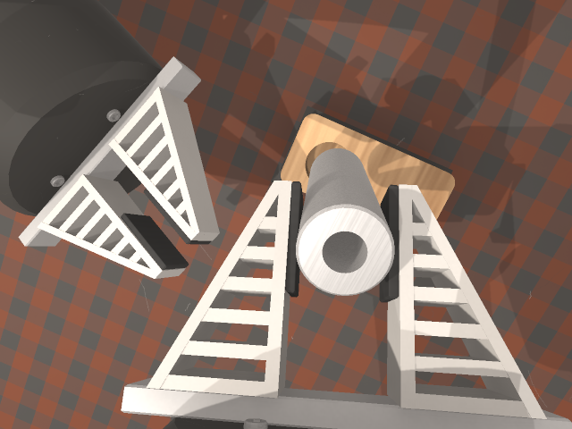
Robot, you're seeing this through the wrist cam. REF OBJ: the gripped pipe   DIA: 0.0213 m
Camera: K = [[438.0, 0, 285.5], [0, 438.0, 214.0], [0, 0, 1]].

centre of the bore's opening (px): (328, 165)
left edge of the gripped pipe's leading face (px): (309, 175)
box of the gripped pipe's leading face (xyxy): [310, 148, 364, 201]
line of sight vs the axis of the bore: 6 deg
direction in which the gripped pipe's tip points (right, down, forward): [0.09, -0.29, 0.95]
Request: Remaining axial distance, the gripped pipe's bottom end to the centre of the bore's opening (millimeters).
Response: Hard to tell from nearly end-on: probably 27 to 48 mm. A look from the side would settle it.
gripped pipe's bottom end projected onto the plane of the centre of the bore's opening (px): (335, 167)
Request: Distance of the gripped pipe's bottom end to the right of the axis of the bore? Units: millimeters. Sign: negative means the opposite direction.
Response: +3.3
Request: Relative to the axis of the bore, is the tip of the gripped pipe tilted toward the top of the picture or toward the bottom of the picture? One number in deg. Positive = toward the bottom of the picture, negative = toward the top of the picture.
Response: -5
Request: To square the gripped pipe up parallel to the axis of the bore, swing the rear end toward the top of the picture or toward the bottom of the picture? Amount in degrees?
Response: up, 5 deg
